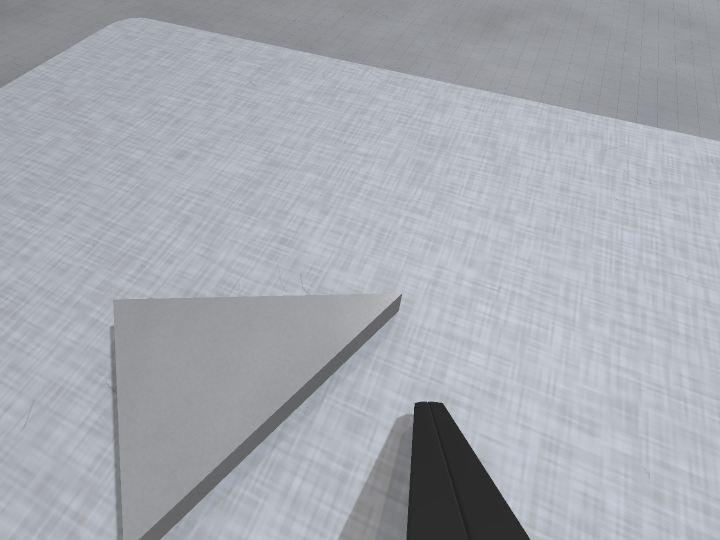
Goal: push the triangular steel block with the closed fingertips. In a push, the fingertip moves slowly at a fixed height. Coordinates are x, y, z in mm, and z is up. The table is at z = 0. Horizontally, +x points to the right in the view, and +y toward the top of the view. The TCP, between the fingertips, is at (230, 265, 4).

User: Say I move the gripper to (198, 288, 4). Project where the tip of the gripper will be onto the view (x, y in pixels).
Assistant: (312, 329)

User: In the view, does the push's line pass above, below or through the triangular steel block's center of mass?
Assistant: Above it

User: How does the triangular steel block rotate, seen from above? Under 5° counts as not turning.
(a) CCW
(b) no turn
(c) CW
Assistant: a

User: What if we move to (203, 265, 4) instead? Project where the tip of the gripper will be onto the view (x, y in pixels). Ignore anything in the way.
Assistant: (321, 411)

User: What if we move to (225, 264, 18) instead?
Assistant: (413, 405)

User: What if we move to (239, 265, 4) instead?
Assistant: (460, 411)

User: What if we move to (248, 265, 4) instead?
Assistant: (494, 411)
